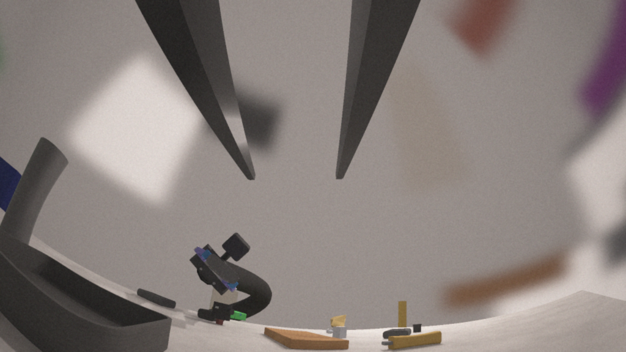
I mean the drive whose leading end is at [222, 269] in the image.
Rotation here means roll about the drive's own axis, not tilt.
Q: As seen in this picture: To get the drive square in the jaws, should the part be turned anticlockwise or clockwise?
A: Clockwise
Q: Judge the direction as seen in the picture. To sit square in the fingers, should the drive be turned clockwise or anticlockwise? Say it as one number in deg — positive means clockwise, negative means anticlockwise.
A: +7.3
